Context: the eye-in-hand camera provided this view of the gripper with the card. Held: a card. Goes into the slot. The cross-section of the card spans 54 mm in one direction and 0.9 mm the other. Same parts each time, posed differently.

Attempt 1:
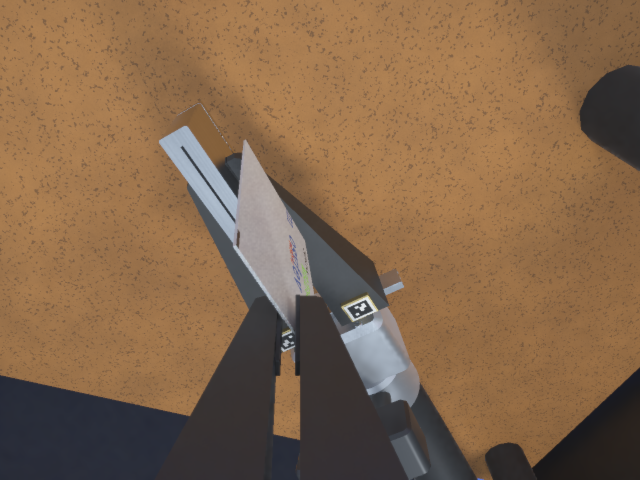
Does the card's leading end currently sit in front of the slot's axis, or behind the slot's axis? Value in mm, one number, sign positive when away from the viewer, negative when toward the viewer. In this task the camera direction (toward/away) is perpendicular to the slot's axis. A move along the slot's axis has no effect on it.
-7.6
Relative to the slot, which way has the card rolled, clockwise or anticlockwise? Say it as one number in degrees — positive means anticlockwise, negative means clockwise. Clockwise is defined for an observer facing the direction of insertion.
-2
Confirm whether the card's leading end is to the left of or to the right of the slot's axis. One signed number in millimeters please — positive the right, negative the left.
+24.1
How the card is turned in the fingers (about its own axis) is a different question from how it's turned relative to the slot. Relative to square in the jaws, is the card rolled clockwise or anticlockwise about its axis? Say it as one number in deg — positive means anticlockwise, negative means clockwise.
+27
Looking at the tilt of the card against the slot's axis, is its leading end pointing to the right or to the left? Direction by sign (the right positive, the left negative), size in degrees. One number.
-2

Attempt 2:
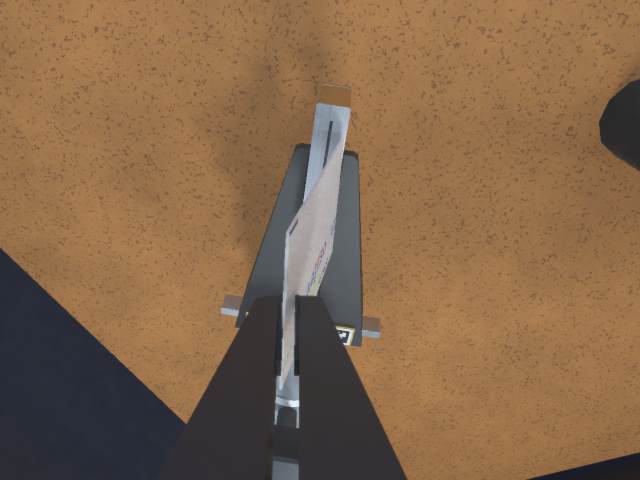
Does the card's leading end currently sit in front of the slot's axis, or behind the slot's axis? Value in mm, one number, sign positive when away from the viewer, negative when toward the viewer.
+4.2
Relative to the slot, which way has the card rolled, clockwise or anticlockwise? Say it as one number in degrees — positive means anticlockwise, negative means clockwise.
+4
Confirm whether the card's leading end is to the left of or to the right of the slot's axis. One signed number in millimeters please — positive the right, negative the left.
+7.3
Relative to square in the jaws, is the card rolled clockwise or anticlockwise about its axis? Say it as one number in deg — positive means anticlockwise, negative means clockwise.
-3
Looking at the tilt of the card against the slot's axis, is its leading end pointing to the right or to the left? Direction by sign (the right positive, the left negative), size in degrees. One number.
+8

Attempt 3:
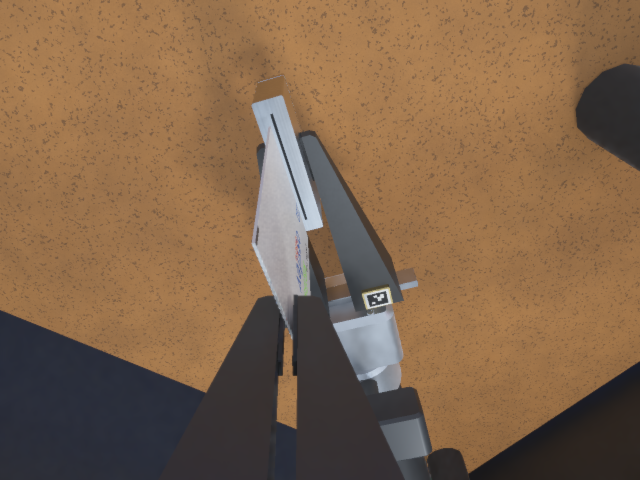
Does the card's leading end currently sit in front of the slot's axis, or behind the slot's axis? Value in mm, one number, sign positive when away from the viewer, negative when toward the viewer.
0.0
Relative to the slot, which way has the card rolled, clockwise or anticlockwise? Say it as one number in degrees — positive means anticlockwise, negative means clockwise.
0
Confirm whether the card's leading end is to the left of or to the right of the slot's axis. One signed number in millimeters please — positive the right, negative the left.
-0.1
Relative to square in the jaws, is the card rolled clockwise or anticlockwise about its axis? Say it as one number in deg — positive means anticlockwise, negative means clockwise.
+16
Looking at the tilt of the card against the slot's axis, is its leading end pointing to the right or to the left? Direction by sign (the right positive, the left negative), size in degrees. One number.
0

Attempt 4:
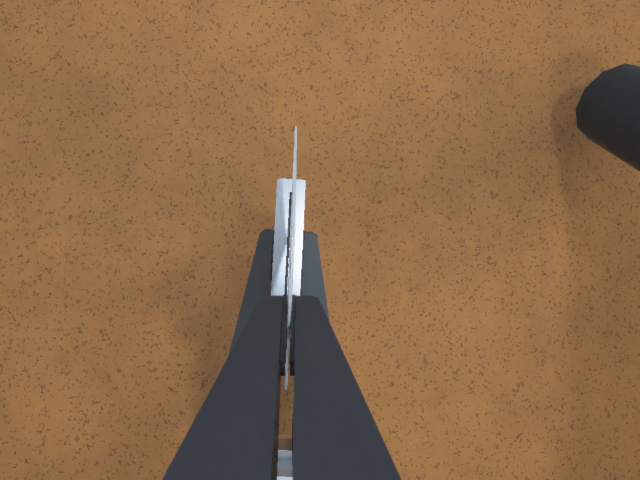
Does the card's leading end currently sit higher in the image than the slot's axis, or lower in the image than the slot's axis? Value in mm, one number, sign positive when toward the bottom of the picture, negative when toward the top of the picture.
-24.8
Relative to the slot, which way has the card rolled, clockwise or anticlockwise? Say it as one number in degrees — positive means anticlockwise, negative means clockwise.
+1
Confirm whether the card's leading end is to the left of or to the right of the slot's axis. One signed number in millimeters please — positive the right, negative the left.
+2.0
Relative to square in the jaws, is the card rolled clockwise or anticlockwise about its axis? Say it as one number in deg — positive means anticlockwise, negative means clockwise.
-3
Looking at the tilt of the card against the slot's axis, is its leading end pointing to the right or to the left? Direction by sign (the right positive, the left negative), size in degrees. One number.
+1

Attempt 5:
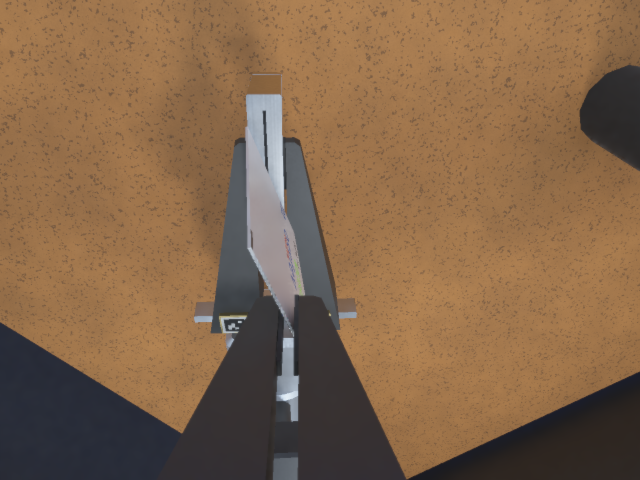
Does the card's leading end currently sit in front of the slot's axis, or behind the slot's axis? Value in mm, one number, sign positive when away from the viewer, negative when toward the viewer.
+2.8
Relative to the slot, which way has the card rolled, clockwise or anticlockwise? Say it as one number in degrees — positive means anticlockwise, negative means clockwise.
+19
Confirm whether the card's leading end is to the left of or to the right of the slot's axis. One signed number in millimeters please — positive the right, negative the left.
+2.3
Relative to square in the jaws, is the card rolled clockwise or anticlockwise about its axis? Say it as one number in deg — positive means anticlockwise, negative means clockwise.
+19
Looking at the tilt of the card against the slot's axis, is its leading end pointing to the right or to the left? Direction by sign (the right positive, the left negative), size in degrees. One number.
-4

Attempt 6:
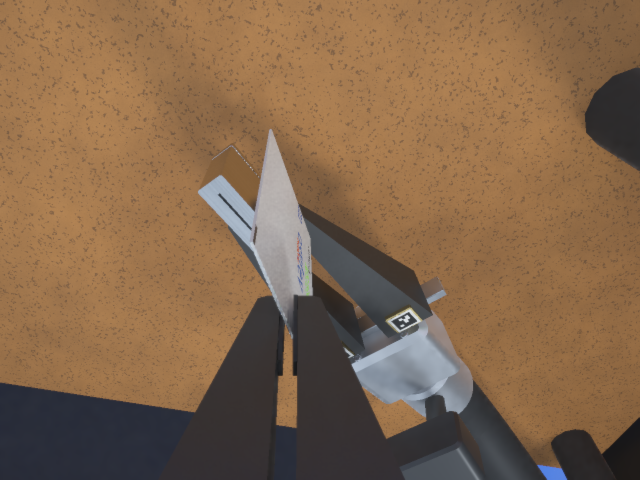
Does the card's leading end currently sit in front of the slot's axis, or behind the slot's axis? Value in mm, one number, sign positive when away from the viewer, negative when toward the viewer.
-27.8
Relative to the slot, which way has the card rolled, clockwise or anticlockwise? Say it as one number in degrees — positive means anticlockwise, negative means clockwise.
-19
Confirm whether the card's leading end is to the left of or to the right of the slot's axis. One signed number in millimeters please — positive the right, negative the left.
+12.6
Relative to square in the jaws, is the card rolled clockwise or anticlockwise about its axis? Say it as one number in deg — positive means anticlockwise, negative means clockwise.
+17
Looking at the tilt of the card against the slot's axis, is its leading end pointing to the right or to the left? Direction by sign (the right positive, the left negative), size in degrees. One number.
0

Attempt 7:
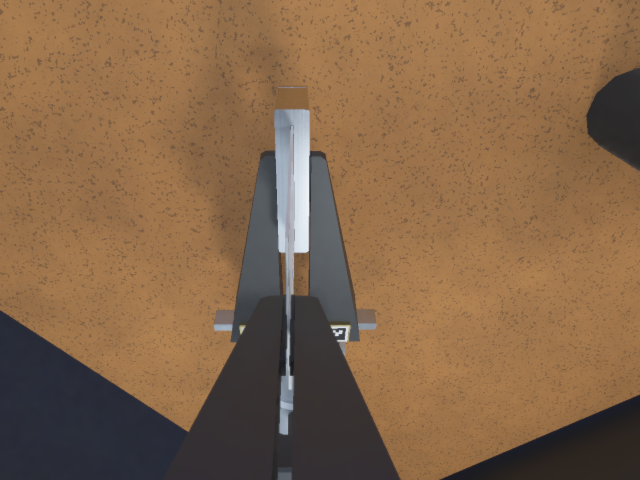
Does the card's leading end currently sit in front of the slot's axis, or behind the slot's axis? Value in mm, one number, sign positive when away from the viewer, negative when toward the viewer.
0.0
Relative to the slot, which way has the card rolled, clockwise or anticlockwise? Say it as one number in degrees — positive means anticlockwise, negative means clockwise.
0
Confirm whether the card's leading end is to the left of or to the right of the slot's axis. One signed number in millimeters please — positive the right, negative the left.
0.0
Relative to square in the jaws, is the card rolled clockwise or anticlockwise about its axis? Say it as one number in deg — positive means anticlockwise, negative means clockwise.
0
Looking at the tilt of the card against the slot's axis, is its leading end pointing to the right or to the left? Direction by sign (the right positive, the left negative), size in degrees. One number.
0

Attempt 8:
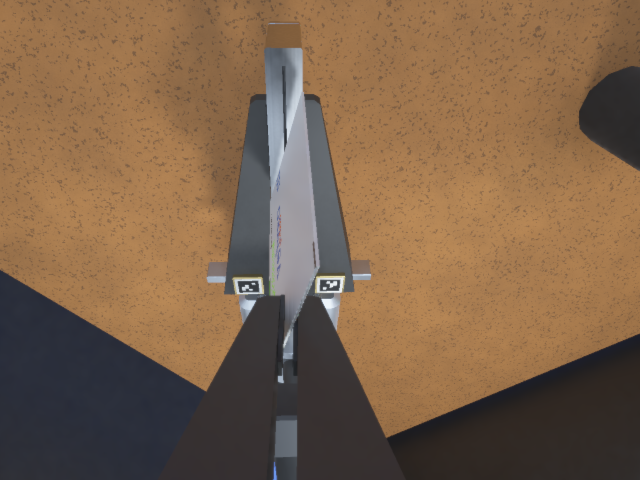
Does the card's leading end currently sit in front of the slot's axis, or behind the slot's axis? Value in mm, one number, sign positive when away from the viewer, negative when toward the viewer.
+5.5
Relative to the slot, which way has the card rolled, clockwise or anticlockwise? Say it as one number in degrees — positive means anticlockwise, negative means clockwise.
-15
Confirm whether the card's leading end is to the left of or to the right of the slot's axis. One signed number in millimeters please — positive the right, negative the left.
+0.1
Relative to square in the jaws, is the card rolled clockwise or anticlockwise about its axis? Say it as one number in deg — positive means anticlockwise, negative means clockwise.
-15
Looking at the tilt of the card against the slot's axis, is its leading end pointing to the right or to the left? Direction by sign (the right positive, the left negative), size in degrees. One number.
-1
